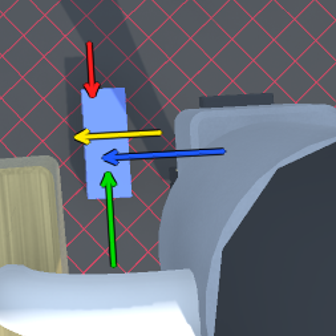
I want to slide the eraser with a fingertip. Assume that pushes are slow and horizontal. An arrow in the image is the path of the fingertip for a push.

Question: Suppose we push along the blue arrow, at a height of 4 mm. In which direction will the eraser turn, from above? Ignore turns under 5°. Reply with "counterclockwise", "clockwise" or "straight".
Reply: clockwise
